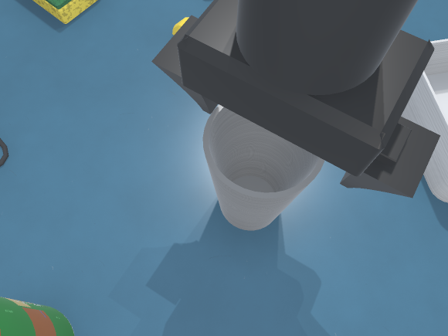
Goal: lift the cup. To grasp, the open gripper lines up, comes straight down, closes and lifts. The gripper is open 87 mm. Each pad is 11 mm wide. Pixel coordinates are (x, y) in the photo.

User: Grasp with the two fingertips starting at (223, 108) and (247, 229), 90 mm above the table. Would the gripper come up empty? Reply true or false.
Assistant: false
